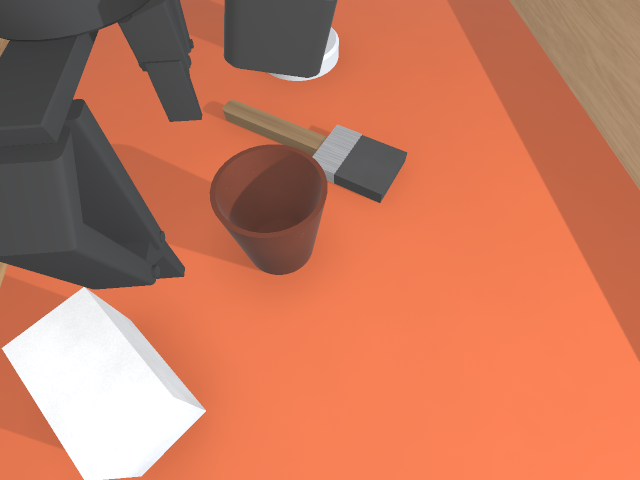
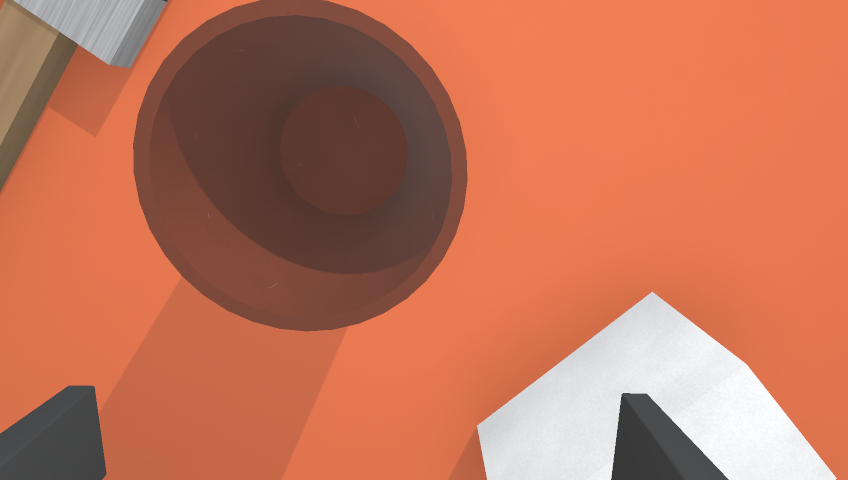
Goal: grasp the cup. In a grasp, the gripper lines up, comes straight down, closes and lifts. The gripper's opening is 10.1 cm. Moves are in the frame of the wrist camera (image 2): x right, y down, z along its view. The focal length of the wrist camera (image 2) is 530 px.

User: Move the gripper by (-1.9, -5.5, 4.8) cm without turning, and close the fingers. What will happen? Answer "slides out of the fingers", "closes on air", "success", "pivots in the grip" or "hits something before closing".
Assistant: success

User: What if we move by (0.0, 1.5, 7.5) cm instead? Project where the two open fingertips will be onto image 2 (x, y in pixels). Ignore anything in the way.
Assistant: (236, 395) and (536, 399)

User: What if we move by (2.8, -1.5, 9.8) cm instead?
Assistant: (331, 298) and (596, 303)

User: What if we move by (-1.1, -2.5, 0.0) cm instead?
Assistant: (43, 303) and (559, 311)
